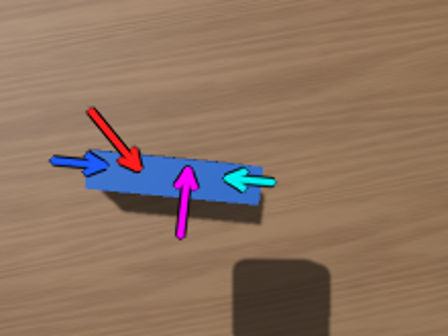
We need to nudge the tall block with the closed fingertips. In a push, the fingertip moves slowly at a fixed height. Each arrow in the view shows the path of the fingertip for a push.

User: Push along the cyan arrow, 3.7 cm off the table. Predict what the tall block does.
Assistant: It slides along with almost no turn.
